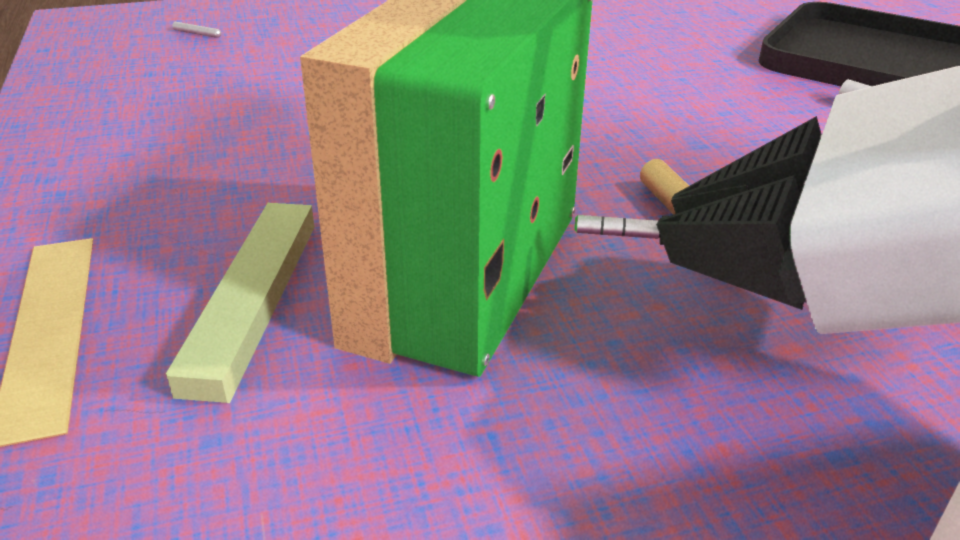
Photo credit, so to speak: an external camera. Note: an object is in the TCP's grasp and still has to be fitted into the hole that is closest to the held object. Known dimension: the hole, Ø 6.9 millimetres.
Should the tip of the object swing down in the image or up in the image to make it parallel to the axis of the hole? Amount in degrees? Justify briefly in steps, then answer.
Tip at (574, 223)
20 mm back along its center line: (632, 227)
If it were straight, that would be at (630, 235)
The difference has a component of 7.8 px up in the image
At about 2.9 px/mm, that's 7.8 / 2.9 = 2.7 mm
Its back end leans asin(2.7 / 20) = 8° that way, so its tip points down in the image
Answer: 8° up
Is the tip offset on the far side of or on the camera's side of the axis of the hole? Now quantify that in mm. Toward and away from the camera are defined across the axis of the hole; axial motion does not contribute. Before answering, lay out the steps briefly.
Tip at (574, 223), hole at (534, 209)
Gap along the axis ≈ 14.2 mm
Pushed straight in, it lands at (536, 215)
Its miss has a component of 2.9 px away from the camera
Scale that way ≈ 0.7 px/mm
Offset = 2.9 / 0.7 = 4.1 mm
Answer: 4.1 mm to the far side
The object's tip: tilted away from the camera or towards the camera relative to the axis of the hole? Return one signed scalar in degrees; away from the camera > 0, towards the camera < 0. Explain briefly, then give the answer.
If it were straight, the object would be seen about 79° from end-on
It's seen about 90° from end-on
Its back end leans 90 - 79 = 11° away from the camera, so its tip points towards the camera
Answer: -11
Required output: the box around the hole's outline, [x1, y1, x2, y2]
[531, 200, 537, 219]
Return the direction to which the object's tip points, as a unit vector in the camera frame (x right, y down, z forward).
[-0.99, -0.08, 0.10]
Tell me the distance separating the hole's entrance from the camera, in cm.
29.4 cm
